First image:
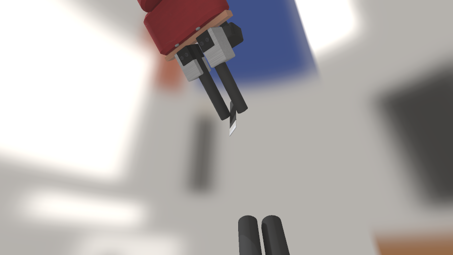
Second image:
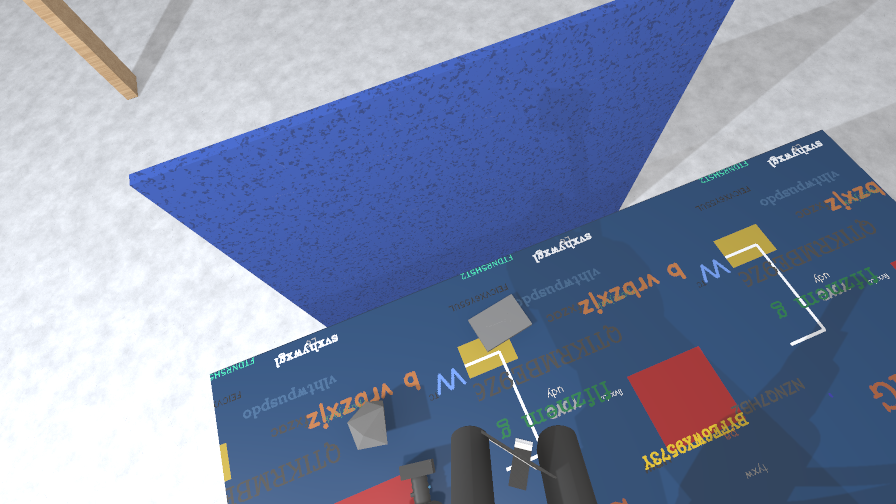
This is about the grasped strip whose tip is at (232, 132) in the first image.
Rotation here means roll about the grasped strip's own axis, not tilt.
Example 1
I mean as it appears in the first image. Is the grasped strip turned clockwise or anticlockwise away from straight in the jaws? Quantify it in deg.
Anticlockwise, 31°

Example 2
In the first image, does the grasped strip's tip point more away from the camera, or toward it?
Toward
